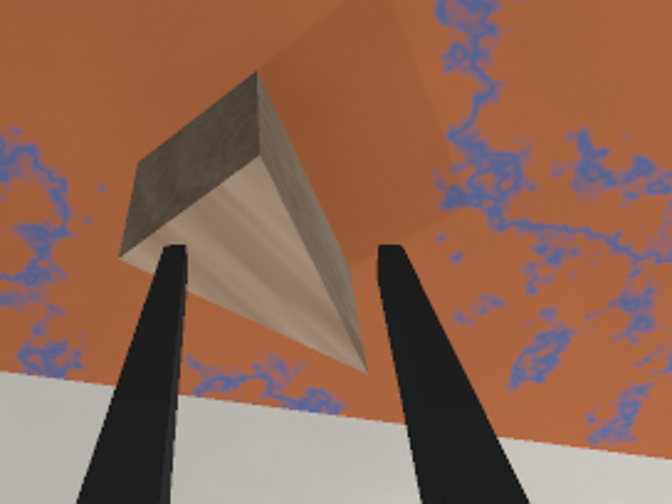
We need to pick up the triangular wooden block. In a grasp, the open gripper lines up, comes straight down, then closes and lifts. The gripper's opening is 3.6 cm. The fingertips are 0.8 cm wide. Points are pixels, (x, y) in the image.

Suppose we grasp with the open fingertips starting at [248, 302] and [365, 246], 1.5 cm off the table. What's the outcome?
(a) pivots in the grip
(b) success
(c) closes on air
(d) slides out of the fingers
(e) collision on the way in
b
